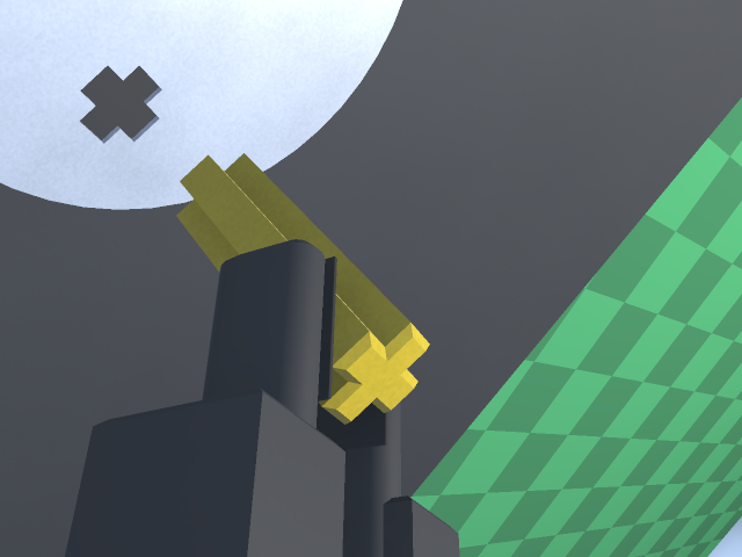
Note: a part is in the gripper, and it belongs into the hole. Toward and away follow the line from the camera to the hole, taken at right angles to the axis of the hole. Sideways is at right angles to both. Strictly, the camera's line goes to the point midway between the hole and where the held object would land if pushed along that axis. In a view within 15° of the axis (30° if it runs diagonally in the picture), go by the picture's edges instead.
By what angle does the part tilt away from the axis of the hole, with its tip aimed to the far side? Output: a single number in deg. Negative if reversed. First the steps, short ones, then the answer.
If it were straight, the part would be seen about 39° from end-on
It's seen about 37° from end-on
Its tail end leans 39 - 37 = 2° to the near side, so its tip points to the far side
Answer: 2

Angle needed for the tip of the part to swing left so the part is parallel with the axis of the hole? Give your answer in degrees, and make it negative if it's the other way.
1

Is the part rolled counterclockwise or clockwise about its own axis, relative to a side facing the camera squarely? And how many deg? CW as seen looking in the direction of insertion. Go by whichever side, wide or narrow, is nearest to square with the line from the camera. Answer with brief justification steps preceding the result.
Across its tip, its midline runs from (190, 218) to (247, 165)
Square to the camera, that would run from (188, 217) to (248, 167)
So it's rolled about 3° counterclockwise
Answer: 3° counterclockwise
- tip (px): (218, 192)
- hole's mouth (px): (121, 105)
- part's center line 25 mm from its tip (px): (286, 269)
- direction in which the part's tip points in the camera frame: [-0.53, -0.54, 0.66]
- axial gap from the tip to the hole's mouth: 41.3 mm
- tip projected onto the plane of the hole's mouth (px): (130, 95)
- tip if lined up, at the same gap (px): (208, 203)
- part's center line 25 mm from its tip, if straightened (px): (290, 270)
